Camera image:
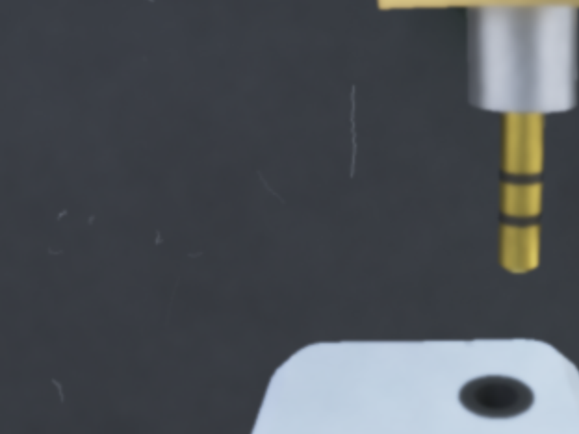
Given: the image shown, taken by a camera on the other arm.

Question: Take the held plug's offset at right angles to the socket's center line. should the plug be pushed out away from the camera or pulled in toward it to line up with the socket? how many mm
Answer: pulled in toward the camera, 4.8 mm
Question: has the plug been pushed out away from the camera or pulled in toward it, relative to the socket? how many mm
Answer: pushed out away from the camera, 4.8 mm
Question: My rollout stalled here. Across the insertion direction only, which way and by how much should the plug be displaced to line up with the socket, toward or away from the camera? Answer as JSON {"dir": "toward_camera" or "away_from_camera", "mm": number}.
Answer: {"dir": "toward_camera", "mm": 4.8}
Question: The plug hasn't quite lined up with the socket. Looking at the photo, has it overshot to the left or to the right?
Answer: It has overshot to the right.
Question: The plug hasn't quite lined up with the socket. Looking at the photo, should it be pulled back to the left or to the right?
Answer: It should be pulled back to the left.
